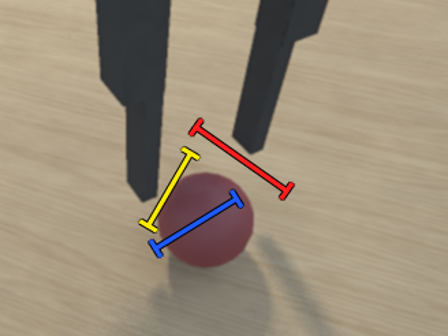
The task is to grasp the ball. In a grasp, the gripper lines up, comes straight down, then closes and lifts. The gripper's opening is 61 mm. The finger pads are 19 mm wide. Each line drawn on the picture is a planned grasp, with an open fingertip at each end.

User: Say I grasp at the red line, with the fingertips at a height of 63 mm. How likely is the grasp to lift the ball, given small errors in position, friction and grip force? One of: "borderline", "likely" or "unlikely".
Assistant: unlikely
